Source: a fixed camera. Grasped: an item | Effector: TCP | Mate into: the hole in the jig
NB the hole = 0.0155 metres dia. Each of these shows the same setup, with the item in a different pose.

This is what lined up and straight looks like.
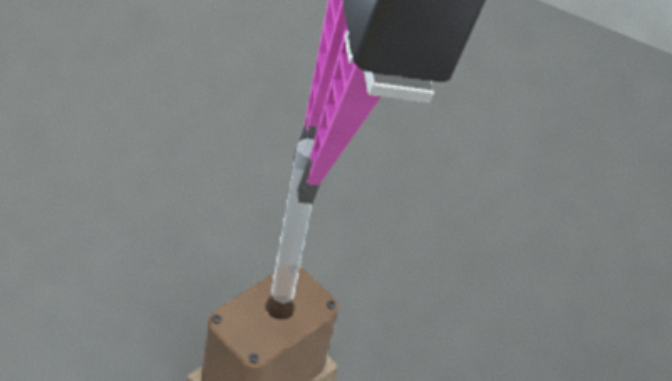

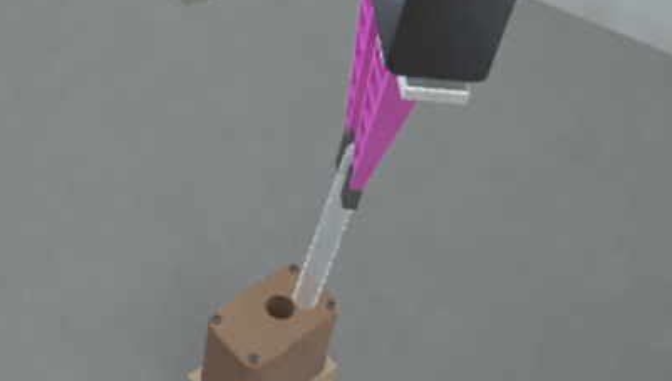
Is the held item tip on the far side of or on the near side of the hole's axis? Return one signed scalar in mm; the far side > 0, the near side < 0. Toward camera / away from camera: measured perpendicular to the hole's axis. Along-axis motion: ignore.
-8.8

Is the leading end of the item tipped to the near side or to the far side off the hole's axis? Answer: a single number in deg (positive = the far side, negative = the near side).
-2
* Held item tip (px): (304, 300)
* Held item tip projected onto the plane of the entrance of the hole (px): (299, 325)
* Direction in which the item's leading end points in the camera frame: [-0.20, 0.77, 0.60]

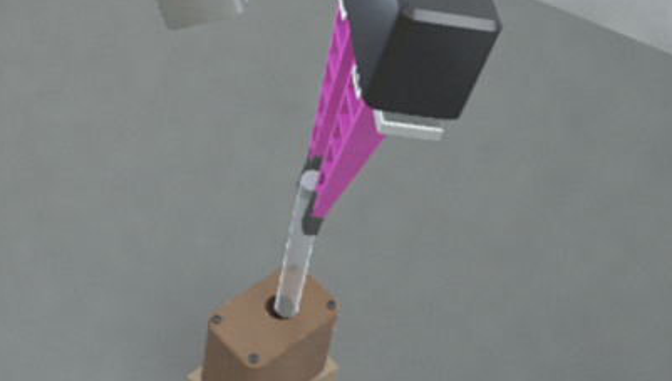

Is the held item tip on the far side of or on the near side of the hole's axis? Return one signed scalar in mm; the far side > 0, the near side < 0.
-1.1

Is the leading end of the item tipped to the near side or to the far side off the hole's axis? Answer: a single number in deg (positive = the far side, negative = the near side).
5
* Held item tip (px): (286, 308)
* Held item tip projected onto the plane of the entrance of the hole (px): (285, 309)
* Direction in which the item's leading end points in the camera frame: [-0.10, 0.72, 0.68]

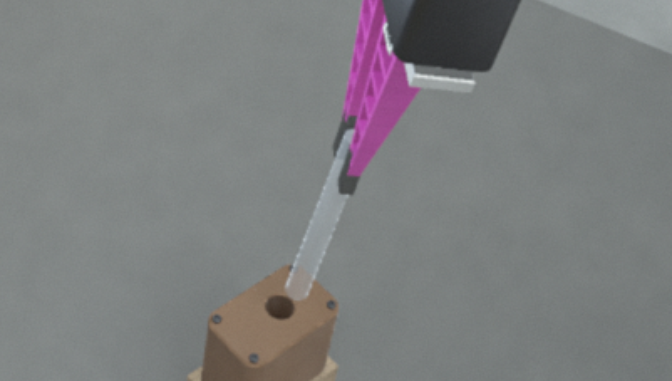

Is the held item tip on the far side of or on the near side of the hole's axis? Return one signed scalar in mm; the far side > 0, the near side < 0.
-1.5

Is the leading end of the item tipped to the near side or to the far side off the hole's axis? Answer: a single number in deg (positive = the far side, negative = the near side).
-5
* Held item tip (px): (296, 292)
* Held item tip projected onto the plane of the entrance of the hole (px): (292, 311)
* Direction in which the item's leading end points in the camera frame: [-0.24, 0.80, 0.55]
